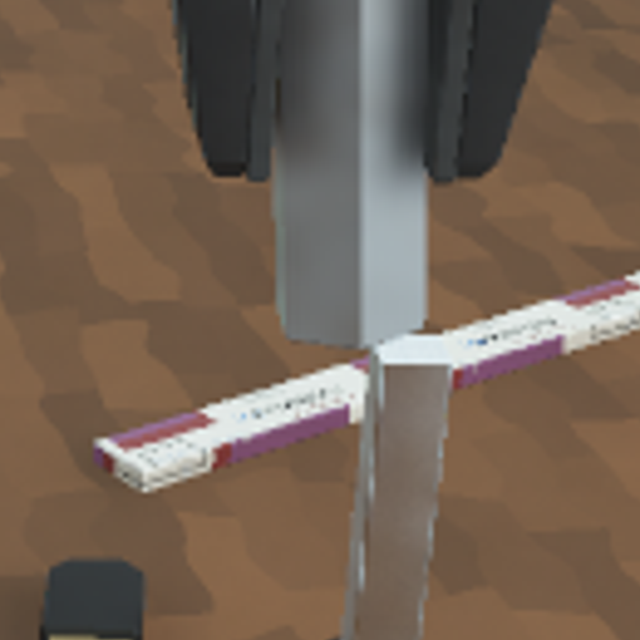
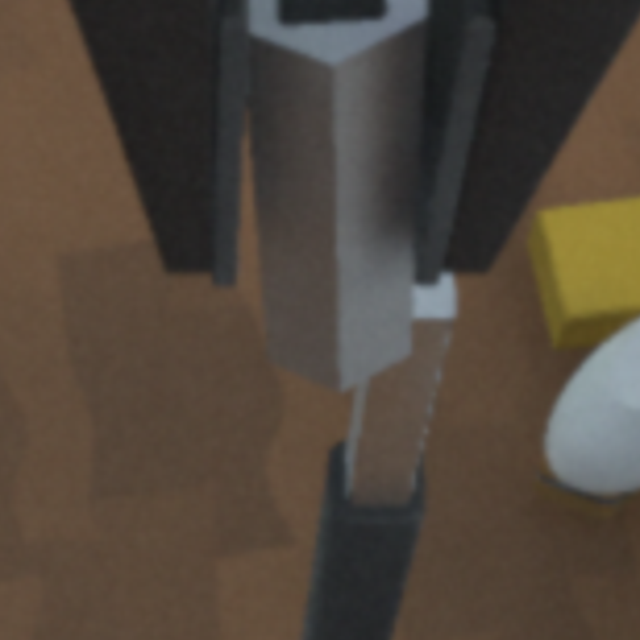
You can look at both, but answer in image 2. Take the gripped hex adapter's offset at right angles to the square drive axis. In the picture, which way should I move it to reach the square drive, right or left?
right

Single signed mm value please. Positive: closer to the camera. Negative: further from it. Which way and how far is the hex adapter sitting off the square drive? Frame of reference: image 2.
10

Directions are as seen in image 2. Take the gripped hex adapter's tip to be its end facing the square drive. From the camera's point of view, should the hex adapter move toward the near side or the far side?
Toward the far side.

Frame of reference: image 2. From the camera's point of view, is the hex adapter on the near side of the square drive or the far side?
The near side.

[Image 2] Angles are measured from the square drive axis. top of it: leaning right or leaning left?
left
